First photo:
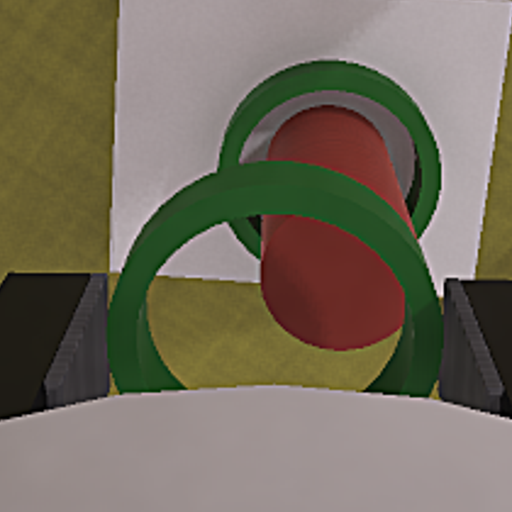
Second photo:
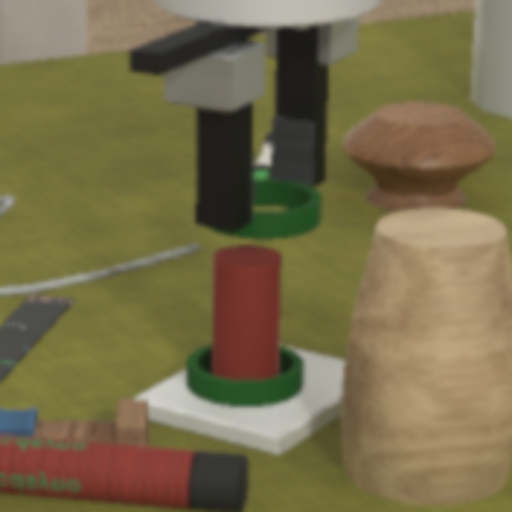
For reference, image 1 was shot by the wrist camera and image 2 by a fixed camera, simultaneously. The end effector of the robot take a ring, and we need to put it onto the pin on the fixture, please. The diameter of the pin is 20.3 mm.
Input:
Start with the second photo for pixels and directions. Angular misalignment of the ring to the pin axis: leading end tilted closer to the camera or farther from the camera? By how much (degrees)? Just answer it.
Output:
0°

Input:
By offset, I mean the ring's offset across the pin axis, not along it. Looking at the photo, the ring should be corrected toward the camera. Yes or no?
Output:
Yes

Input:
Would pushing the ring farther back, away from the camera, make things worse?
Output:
Yes

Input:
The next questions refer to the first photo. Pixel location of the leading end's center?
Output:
[276, 308]

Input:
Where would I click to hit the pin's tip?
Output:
[342, 276]

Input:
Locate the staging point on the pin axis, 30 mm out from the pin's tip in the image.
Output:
[362, 424]

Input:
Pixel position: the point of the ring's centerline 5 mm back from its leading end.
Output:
[275, 330]

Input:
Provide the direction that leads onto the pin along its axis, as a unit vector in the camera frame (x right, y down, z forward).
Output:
[-0.01, -0.25, 0.97]

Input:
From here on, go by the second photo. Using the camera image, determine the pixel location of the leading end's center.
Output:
[261, 220]

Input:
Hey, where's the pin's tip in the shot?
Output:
[247, 255]

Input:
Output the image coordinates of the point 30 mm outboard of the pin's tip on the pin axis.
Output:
[249, 157]

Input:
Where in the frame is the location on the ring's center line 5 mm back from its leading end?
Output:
[261, 204]

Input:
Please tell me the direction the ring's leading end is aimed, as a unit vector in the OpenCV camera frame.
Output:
[0.01, 0.90, 0.43]

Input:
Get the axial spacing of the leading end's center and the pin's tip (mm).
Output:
9

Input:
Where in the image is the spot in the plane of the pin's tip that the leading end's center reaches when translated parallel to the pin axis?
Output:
[260, 248]

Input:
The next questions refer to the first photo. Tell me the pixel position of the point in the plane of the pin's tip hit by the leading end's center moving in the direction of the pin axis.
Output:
[276, 274]
